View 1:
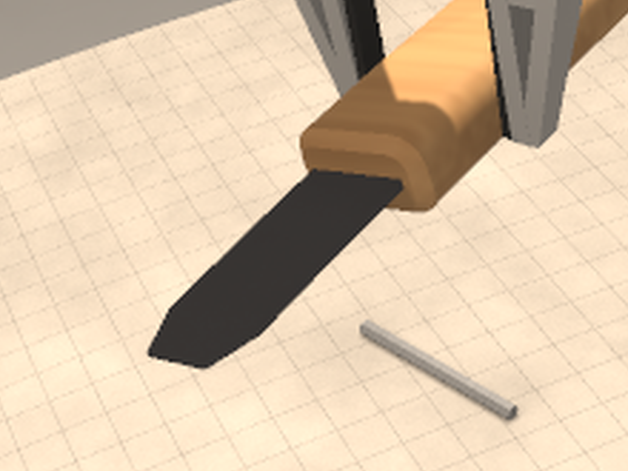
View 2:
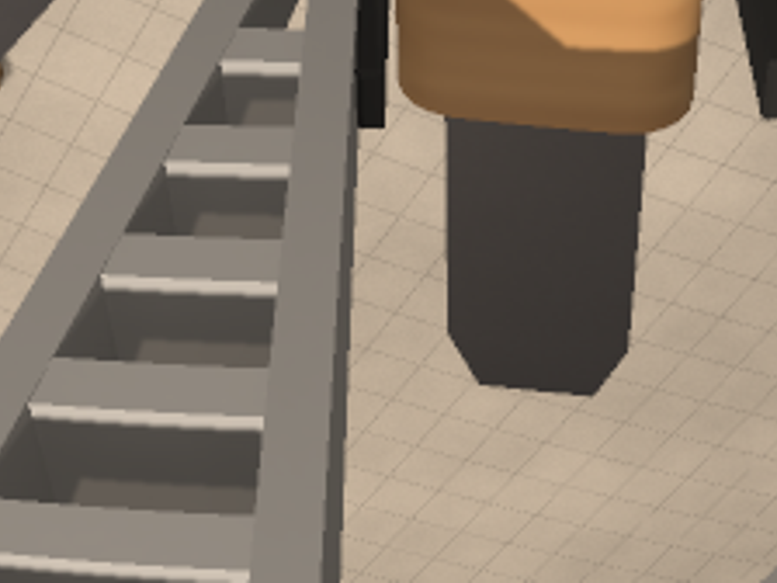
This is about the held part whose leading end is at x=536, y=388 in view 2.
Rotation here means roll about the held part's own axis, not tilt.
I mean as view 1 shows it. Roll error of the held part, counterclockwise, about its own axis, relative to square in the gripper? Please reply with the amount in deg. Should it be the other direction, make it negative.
10

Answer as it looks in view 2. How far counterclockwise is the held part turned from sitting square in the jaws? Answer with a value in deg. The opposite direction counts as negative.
-10
